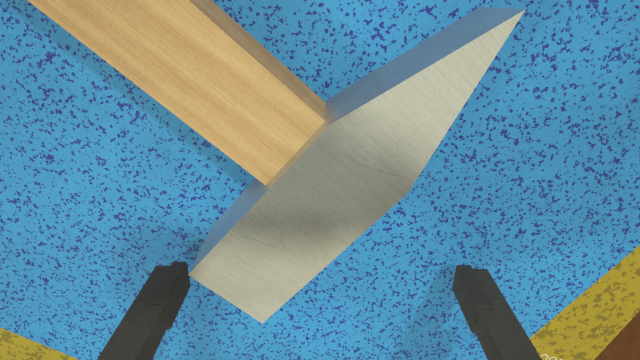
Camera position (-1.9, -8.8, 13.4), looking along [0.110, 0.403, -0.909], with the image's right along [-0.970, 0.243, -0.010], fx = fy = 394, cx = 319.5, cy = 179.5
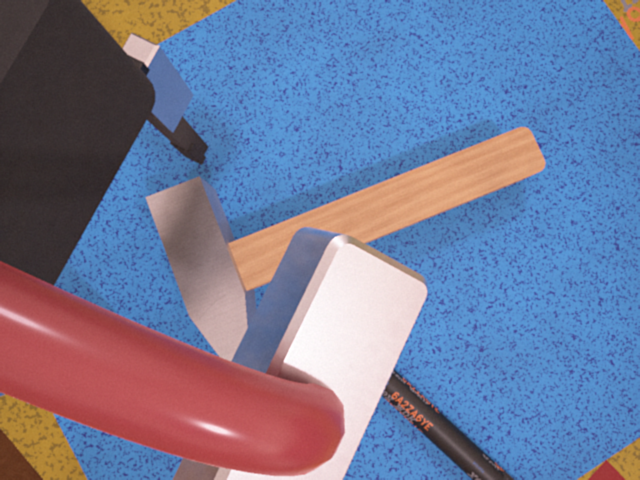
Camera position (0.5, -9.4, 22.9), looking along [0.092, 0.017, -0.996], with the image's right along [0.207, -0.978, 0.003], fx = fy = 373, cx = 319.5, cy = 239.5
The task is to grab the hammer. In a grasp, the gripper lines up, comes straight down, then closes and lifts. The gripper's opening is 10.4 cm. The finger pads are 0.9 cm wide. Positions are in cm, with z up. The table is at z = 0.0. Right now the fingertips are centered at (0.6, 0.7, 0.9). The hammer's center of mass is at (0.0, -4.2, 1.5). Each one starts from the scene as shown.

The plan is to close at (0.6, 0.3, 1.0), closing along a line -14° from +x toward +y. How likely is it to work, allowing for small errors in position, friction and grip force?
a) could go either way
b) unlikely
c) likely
b

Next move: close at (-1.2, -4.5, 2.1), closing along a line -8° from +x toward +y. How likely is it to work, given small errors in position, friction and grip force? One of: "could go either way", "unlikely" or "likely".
could go either way

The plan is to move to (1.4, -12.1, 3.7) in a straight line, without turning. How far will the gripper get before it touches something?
About 6.4 cm

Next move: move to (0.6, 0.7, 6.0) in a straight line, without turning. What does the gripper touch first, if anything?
Nothing

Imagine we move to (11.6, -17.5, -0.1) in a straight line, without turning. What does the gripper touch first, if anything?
The hammer
